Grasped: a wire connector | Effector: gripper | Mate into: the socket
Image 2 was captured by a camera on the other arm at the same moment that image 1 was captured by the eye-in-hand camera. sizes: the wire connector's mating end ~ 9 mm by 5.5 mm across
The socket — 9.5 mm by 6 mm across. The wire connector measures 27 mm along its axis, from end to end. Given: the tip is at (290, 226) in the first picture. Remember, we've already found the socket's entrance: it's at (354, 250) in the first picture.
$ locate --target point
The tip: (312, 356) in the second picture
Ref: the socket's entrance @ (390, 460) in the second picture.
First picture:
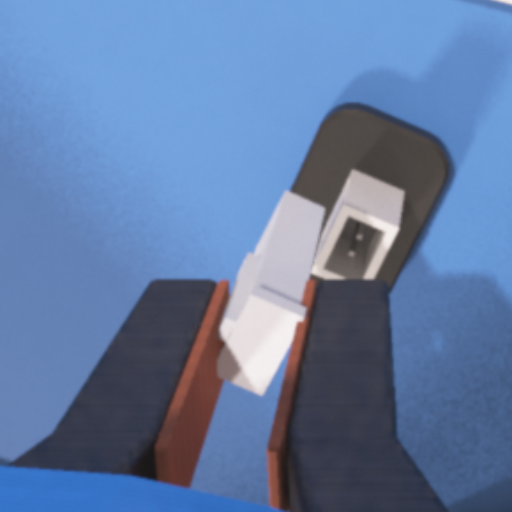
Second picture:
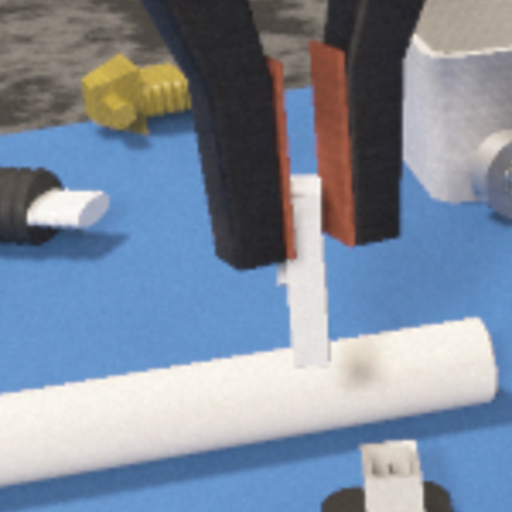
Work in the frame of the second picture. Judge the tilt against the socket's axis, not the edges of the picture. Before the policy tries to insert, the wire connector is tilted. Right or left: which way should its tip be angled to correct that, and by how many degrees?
Right, 1.5 degrees
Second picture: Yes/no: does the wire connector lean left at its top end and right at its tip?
no
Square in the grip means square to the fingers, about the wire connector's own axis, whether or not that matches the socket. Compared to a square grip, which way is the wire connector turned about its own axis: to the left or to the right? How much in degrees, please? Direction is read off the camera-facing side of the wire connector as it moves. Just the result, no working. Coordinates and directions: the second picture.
left, 27.0 degrees
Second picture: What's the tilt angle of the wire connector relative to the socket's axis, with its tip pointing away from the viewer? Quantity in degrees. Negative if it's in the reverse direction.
-1.6
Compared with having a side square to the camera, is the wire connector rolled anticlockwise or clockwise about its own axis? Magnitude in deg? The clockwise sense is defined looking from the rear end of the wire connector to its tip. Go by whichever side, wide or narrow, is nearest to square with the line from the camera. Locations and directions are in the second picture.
Hard to tell from this view: somewhere between 7.0 degrees clockwise and 21.0 degrees anticlockwise. I'd look again from closer, or from another side.
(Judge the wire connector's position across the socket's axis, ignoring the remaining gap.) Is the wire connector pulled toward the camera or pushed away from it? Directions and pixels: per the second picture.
pushed
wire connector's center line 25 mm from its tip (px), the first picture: (259, 334)
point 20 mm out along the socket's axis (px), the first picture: (336, 328)
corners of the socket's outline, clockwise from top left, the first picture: (348, 215), (386, 231), (360, 284), (322, 268)
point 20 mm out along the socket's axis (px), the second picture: (381, 341)
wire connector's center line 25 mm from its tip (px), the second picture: (301, 200)
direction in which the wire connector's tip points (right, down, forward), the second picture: [0.03, 0.89, 0.45]
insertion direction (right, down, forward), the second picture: [0.05, 0.88, 0.47]
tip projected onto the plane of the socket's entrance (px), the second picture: (321, 443)
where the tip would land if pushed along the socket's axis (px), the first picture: (308, 176)
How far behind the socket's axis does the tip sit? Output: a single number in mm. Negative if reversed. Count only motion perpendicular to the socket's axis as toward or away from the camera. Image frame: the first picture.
-9.4
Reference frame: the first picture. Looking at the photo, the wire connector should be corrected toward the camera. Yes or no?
No
